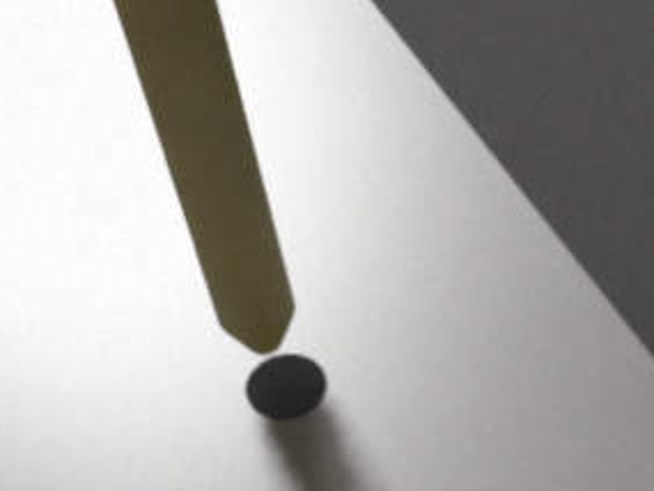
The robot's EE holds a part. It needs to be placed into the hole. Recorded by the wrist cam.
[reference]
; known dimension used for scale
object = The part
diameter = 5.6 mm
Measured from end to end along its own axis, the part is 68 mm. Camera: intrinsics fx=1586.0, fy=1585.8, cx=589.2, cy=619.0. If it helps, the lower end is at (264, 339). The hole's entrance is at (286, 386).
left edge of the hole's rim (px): (245, 396)
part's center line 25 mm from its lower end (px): (185, 68)
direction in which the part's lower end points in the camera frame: [0.00, 0.47, 0.88]
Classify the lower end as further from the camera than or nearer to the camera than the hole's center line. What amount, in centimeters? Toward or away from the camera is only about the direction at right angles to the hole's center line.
further, 0.33 cm
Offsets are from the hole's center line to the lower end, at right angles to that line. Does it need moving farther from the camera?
No.
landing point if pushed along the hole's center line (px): (268, 352)
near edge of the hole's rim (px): (295, 418)
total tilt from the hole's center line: 0.0°
